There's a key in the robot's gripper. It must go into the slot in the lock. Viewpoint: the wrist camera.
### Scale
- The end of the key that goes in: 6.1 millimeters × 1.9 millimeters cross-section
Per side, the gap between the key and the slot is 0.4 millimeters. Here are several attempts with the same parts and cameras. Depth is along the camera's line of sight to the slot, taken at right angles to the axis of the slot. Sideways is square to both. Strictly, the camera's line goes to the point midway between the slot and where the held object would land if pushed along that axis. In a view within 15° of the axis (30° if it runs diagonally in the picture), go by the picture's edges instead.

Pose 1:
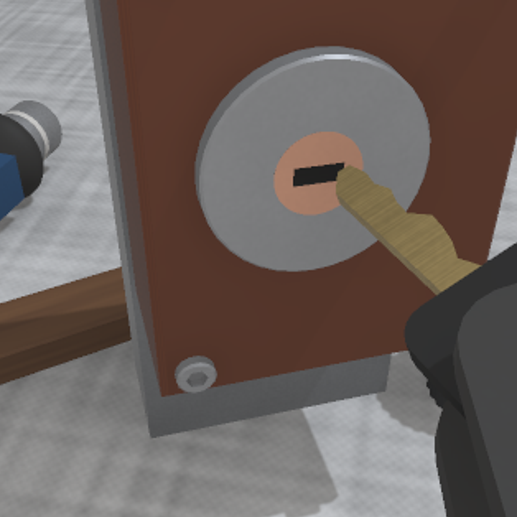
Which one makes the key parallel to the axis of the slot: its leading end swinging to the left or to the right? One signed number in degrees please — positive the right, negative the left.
9.0
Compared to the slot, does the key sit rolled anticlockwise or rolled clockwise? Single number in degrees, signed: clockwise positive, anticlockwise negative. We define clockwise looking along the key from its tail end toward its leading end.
-22.2
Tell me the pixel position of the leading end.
[345, 174]
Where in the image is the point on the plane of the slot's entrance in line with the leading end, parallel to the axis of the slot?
[342, 169]
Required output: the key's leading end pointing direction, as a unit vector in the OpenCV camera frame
[-0.44, -0.57, 0.69]
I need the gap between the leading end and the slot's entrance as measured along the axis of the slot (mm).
1 mm

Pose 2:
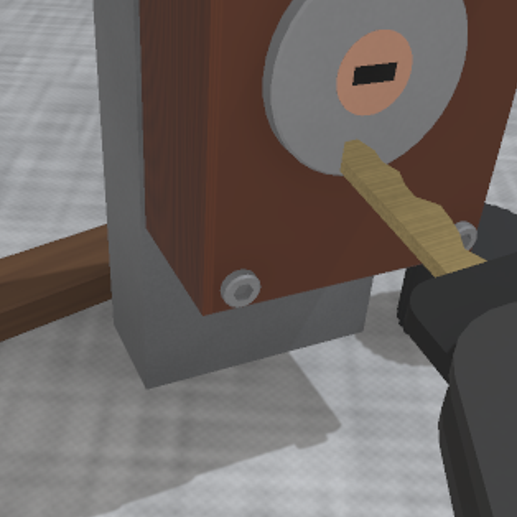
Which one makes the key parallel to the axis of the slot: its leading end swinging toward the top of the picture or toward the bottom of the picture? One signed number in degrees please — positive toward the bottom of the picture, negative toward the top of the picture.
4.7
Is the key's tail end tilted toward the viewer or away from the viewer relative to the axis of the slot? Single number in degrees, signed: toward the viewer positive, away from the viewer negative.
-4.1
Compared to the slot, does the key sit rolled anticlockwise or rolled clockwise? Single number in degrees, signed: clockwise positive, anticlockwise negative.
-4.0
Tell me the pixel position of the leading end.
[350, 146]
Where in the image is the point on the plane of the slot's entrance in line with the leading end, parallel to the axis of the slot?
[307, 110]
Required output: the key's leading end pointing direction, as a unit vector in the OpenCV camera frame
[-0.43, -0.66, 0.62]
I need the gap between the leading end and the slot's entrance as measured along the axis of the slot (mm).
11 mm

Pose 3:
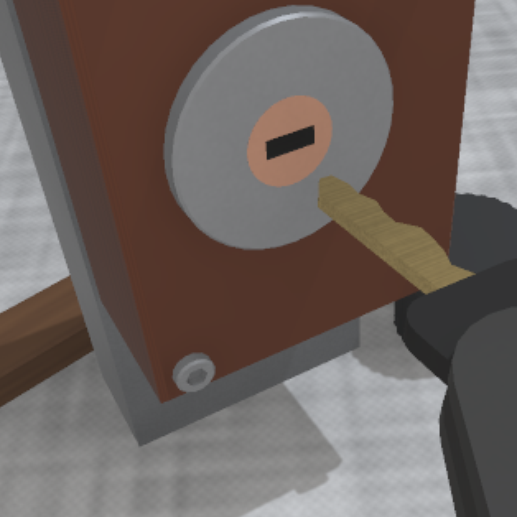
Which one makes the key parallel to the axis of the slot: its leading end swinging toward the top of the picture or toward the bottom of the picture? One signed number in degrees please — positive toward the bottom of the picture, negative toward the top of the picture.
-2.5
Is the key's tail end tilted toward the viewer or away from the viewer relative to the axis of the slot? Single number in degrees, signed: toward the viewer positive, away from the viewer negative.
-2.1
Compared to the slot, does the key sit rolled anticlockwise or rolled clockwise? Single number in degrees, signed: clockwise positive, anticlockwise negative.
5.4
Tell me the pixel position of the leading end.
[324, 183]
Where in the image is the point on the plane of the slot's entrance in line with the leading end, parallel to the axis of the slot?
[312, 173]
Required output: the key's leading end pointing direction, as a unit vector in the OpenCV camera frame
[-0.52, -0.54, 0.66]
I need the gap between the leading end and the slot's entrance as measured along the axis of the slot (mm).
3 mm

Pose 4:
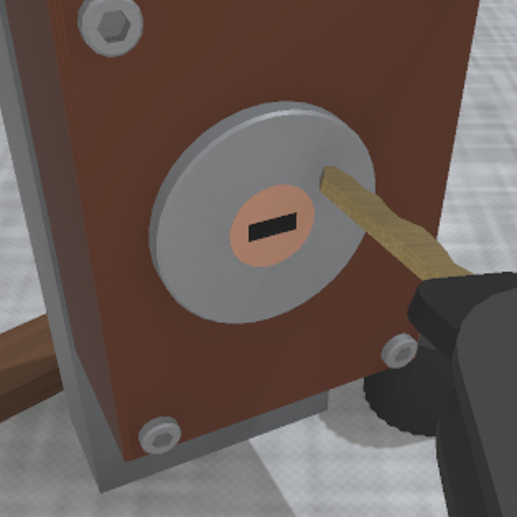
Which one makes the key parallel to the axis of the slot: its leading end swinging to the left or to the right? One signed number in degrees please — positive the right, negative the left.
2.3
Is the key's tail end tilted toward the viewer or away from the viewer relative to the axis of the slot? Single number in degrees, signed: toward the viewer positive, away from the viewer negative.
-4.6
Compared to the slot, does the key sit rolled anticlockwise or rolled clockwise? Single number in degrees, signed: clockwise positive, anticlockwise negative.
17.4
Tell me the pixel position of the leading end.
[327, 173]
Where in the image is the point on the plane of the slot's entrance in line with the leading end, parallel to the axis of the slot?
[326, 172]
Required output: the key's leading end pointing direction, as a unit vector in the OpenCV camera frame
[-0.51, -0.58, 0.64]
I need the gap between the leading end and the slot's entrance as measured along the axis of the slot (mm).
0 mm

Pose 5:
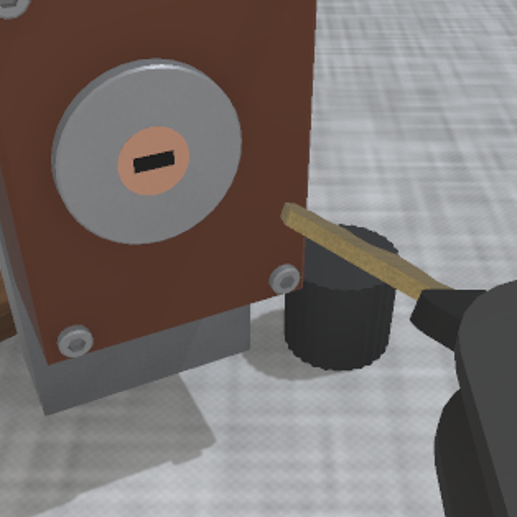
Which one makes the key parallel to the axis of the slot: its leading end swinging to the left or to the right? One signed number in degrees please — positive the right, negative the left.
13.8
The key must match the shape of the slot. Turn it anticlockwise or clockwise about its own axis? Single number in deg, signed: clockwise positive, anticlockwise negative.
-27.0
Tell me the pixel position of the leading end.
[287, 210]
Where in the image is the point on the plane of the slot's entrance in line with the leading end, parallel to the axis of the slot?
[186, 103]
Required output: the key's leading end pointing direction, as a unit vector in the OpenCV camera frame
[-0.66, -0.45, 0.60]
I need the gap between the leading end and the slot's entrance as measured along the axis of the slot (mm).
34 mm

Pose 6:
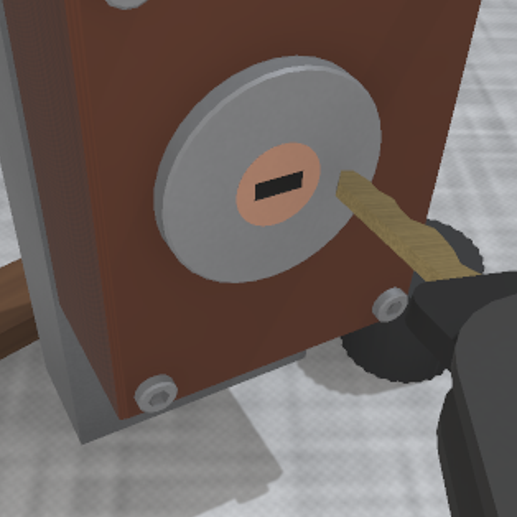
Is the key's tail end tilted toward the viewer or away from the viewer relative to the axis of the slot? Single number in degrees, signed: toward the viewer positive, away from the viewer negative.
6.3
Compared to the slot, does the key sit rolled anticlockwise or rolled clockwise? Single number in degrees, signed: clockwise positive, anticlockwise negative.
11.7
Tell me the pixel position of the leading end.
[345, 177]
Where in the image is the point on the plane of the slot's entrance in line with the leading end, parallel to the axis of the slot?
[339, 171]
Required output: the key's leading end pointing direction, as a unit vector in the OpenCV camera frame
[-0.44, -0.57, 0.69]
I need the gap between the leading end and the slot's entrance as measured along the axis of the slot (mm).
1 mm

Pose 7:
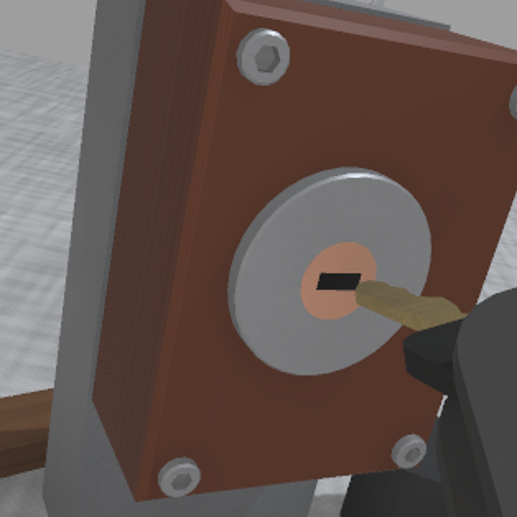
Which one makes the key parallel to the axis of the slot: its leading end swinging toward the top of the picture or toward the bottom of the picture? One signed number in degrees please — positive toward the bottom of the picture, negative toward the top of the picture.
-8.8
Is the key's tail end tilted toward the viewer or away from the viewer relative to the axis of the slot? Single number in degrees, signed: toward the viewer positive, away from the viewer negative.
14.9
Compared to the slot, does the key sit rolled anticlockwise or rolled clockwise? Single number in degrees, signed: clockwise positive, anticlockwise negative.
-16.8
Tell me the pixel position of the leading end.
[365, 288]
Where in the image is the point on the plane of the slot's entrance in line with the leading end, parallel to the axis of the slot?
[359, 282]
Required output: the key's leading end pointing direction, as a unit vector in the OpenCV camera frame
[-0.32, -0.20, 0.92]
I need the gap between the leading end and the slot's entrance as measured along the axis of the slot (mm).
2 mm
